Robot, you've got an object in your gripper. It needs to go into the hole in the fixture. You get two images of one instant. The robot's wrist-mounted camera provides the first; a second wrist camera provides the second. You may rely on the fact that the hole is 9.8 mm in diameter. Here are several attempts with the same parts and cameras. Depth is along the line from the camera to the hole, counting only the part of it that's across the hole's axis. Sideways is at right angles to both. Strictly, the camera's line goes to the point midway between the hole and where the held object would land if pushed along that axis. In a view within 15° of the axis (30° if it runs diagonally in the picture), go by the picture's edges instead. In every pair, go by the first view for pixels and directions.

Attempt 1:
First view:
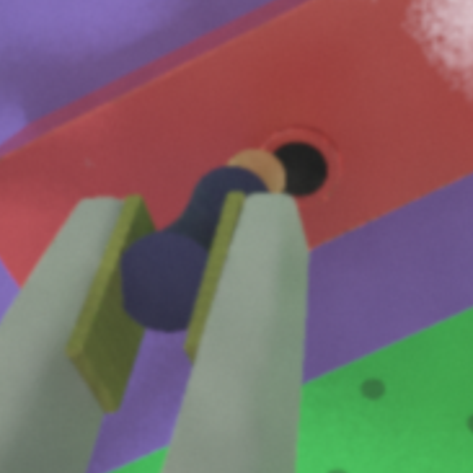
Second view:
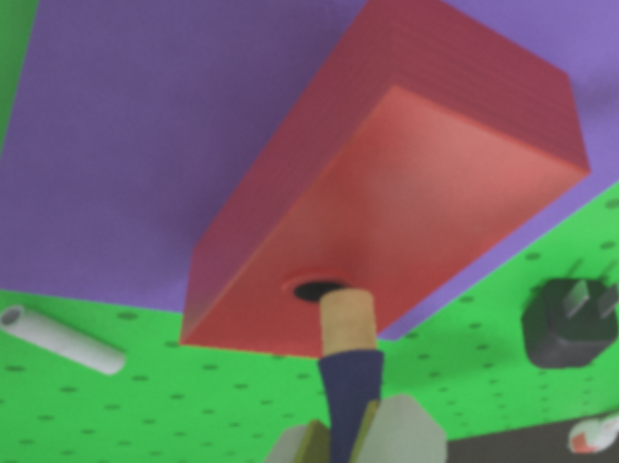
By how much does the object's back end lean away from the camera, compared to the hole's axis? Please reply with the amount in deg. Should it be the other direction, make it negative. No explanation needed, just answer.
-6
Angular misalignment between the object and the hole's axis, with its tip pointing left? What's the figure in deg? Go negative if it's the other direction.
-4
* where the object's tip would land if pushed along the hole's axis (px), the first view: [261, 168]
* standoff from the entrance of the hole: 3 mm

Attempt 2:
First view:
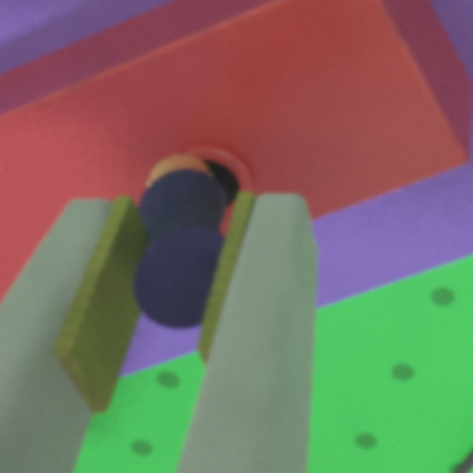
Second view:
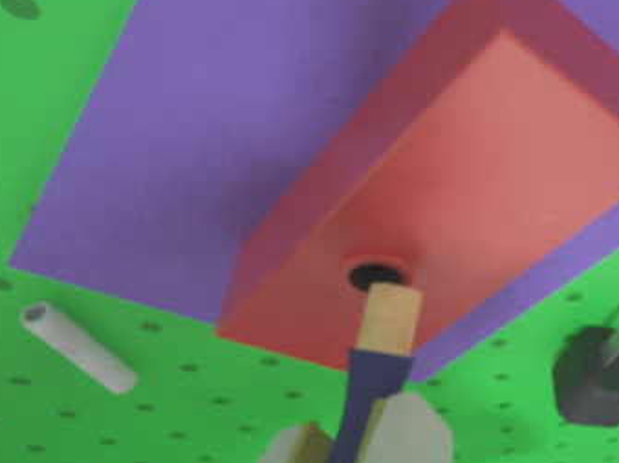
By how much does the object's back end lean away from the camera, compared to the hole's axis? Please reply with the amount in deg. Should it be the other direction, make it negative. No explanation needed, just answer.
-27
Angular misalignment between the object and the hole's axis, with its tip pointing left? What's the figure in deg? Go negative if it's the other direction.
+11
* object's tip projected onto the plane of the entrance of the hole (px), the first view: [184, 174]
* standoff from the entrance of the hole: 2 mm

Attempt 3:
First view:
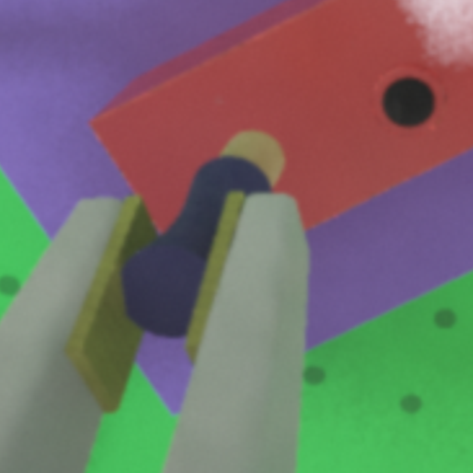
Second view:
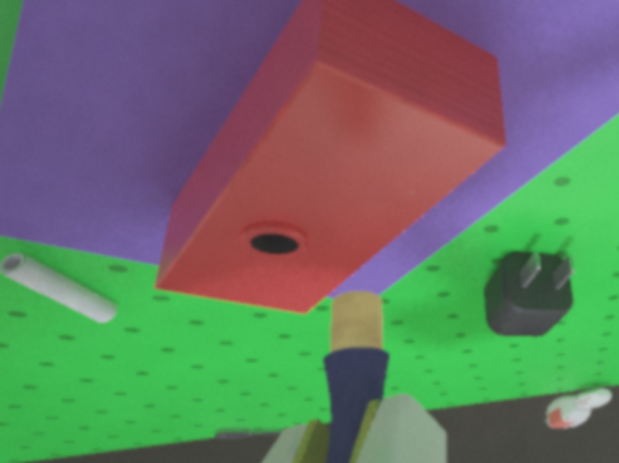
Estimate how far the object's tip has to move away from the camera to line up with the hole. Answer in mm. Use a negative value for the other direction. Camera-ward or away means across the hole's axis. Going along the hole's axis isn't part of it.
-9
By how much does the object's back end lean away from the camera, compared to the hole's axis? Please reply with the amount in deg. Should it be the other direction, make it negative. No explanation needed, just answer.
+1
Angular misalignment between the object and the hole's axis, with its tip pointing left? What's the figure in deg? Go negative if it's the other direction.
-2
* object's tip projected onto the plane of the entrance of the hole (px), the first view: [281, 108]
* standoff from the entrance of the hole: 20 mm

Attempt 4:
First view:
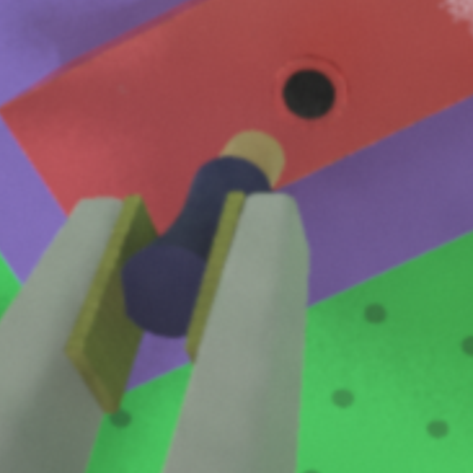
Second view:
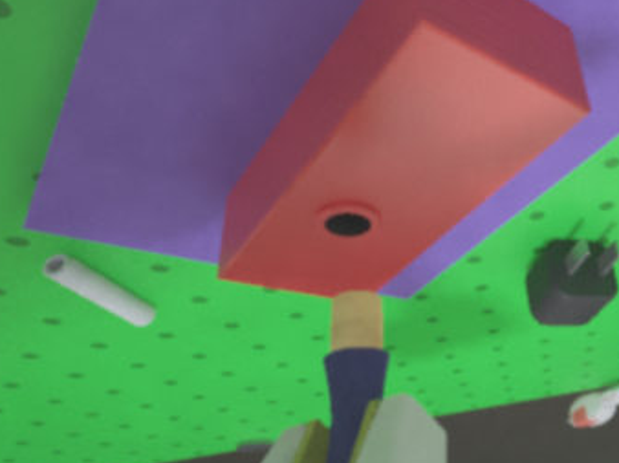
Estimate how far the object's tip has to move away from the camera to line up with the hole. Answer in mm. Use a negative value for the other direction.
-4
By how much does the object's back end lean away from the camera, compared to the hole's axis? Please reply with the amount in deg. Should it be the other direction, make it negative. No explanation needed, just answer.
0
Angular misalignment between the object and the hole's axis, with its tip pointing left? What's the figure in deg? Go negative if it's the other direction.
0
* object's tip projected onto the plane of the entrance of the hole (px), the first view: [286, 107]
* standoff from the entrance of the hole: 20 mm

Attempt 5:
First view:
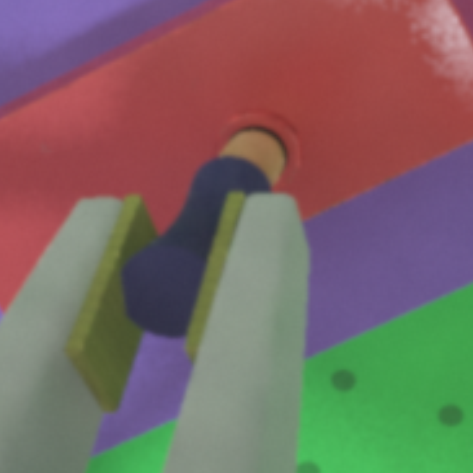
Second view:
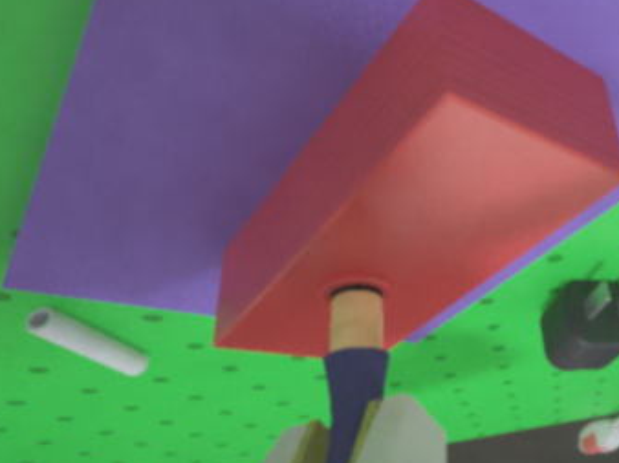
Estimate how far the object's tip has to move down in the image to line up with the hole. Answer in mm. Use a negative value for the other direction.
0
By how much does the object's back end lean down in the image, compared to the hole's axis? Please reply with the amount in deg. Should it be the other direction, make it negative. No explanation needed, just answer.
0
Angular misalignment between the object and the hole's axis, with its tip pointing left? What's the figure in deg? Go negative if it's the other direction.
0
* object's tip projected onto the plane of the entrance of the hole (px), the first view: [256, 154]
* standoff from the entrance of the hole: 1 mm
